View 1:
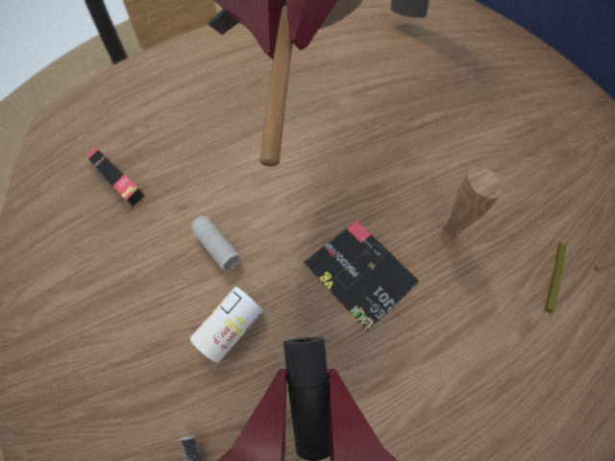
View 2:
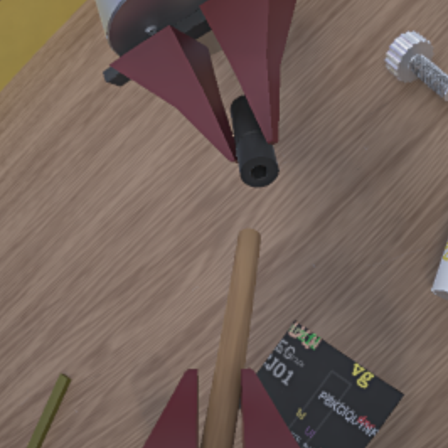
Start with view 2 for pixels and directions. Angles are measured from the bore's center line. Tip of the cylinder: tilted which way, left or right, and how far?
12° to the right
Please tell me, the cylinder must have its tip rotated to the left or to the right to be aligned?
To the left.
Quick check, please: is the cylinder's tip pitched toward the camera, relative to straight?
No
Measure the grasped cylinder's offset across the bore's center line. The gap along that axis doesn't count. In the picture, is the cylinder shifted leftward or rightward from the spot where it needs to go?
It's shifted leftward.
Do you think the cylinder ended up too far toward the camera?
Yes
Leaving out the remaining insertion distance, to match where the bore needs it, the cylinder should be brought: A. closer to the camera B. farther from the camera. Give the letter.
B
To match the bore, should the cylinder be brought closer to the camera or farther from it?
Farther
